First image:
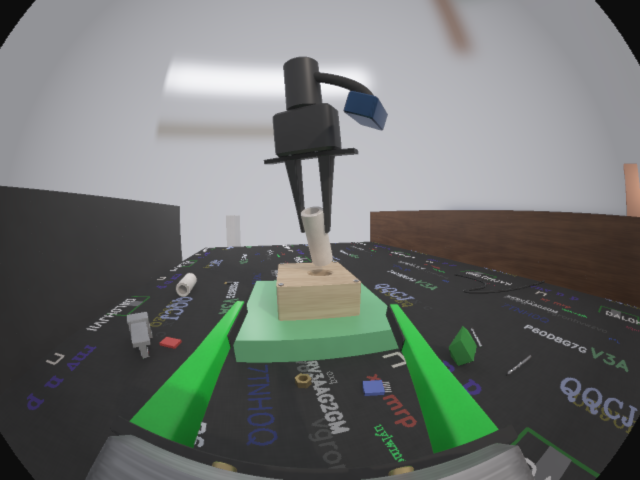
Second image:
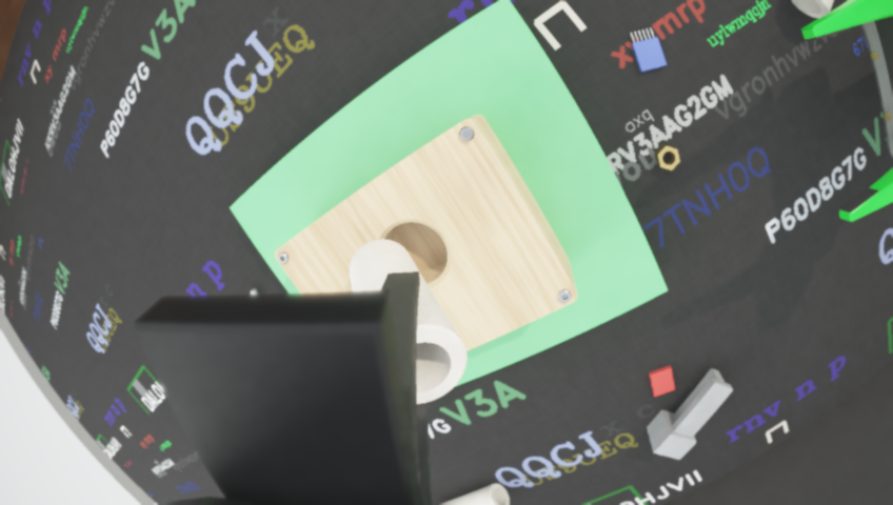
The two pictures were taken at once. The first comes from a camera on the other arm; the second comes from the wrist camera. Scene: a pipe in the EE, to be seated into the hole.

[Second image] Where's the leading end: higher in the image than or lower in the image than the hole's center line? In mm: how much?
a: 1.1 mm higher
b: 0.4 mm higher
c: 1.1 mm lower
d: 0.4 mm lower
c
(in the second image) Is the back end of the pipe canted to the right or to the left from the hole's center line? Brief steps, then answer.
Leading end at x=381, y=269
50 mm back along its center line: x=403, y=325
If it were straight, that would be at x=336, y=328
The difference has a component of 62.5 px to the right
At about 2.73 px/mm, that's 62.5 / 2.73 = 22.9 mm
Its back end leans asin(22.9 / 50) = 27° that way, so its leading end points to the left
=> Right
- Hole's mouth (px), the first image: x=320, y=272
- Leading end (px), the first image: x=322, y=259
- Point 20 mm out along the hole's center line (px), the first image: x=320, y=258
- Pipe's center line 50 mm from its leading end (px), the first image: x=315, y=228
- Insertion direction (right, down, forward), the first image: [0.01, 0.99, 0.10]
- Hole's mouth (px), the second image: x=413, y=256
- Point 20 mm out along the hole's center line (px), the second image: x=401, y=273
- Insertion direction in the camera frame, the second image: [0.18, -0.37, 0.91]
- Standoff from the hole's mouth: 15.8 mm
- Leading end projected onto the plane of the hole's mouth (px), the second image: x=391, y=256
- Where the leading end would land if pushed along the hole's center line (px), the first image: x=322, y=270
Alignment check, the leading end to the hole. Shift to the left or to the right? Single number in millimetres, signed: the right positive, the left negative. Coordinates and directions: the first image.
-3.5
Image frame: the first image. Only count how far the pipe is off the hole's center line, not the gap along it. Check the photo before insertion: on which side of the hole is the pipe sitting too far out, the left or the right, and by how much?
The right, 3.5 mm
